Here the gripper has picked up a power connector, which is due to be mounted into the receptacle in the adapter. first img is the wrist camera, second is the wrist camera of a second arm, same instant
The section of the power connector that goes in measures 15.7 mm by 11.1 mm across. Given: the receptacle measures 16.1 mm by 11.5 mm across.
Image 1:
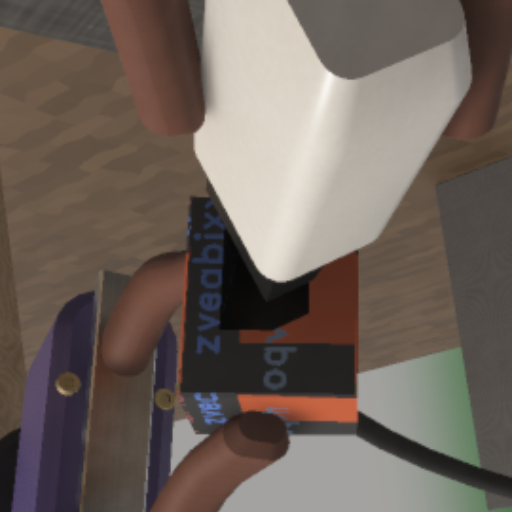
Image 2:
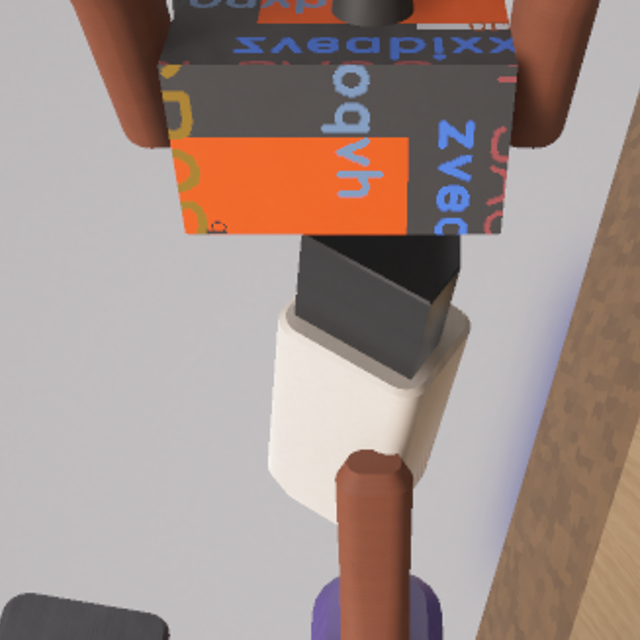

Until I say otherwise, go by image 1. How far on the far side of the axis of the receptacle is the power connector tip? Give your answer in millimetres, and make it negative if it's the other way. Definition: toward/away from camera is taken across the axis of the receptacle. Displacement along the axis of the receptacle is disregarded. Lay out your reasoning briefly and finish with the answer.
Image 1: tip at (275, 228), receptacle at (265, 274)
Image 2: tip at (392, 238), receptacle at (373, 175)
Let g be the gap along the axis, d the offset away from image 1's camera, and s the offset to the right in image 1
s ≈ 2.2 mm
In image 1 it looks 5.2 mm out along the axis: 0.46 g + 0.89 d - 0.02 s = 5.2
In image 2 it looks 6.4 mm out along the axis: 0.86 g + 0.09 d - 0.5 s = 6.4
Solving: g = 8.6 mm, d = 1.5 mm
So: 1.5
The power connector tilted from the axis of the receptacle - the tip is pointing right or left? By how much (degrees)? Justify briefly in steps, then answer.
Tip at (275, 228)
30 mm back along its center line: (313, 110)
If it were straight, that would be at (252, 67)
The difference has a component of 53.0 px right
At about 10.65 px/mm, that's 53.0 / 10.65 = 5.0 mm
Its rear end leans asin(5.0 / 30) = 10° that way, so its tip points left
So: Left, 10°
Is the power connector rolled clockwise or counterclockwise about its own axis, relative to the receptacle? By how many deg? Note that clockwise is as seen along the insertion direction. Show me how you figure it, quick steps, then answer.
Across its tip, its midline runs from (235, 246) to (314, 211)
Matched to the receptacle, that would run from (230, 224) to (320, 232)
So it's rolled about 30° counterclockwise
So: Counterclockwise, 30°
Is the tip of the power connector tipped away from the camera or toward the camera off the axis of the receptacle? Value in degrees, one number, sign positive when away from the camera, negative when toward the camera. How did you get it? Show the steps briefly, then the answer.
Tip at (275, 228)
30 mm back along its center line: (313, 110)
If it were straight, that would be at (252, 67)
The difference has a component of 44.7 px toward the camera
At about 9.12 px/mm, that's 44.7 / 9.12 = 4.9 mm
Its rear end leans asin(4.9 / 30) = 9° that way, so its tip points away from the camera
So: 9
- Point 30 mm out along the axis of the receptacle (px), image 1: (241, 138)
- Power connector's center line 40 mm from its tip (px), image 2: (351, 446)
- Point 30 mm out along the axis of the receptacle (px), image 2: (375, 400)
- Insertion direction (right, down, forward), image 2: [0.00, -0.69, -0.73]
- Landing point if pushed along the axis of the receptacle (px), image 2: (393, 165)
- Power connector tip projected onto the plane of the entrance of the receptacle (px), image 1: (280, 260)
